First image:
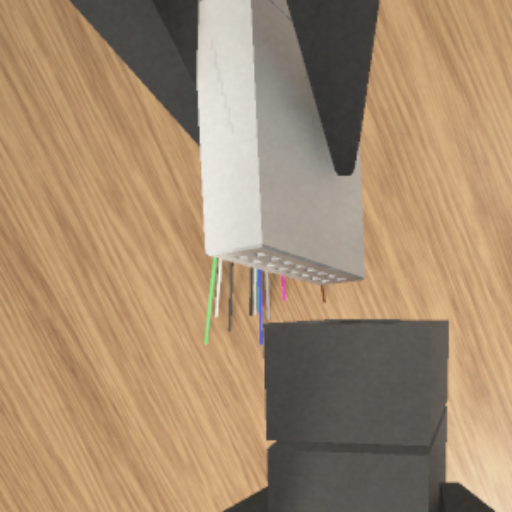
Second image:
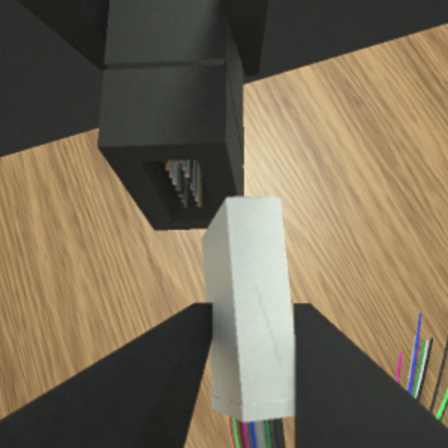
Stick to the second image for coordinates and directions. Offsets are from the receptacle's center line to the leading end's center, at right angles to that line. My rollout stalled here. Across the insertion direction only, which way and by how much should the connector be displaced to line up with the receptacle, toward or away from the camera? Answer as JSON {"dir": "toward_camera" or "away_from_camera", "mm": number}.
{"dir": "away_from_camera", "mm": 5.5}
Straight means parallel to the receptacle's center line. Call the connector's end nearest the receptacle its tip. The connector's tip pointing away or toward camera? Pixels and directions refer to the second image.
toward
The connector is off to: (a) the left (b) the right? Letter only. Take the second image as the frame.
b
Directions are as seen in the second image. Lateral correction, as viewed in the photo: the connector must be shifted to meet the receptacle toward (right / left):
Left
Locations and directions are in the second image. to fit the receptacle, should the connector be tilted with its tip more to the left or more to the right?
right
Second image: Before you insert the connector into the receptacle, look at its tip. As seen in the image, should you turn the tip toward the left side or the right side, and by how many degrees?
The right side, 5 degrees
